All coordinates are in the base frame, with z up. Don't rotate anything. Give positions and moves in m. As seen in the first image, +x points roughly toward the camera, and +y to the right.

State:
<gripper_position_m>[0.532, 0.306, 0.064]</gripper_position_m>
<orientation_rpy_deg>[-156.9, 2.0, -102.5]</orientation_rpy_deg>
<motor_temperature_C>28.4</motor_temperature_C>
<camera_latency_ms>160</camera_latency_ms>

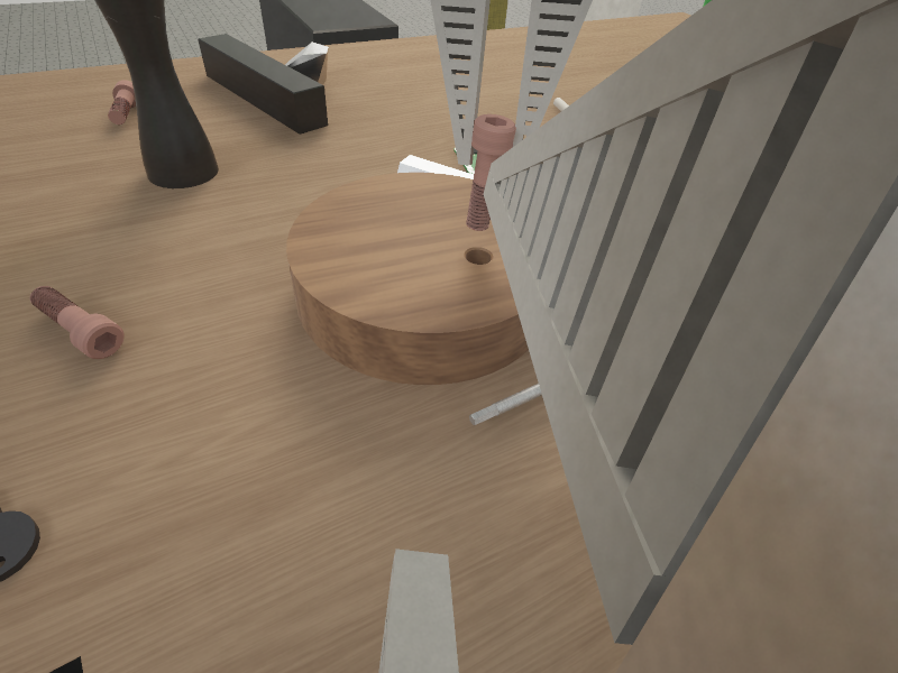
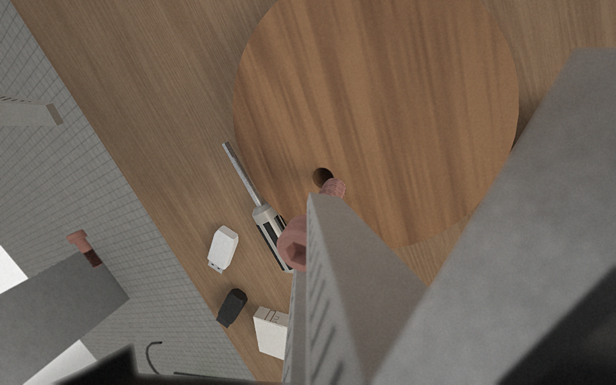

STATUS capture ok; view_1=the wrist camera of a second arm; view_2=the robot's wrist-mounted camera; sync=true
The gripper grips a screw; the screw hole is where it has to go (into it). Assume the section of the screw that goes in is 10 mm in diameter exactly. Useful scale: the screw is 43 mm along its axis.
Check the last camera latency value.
160 ms
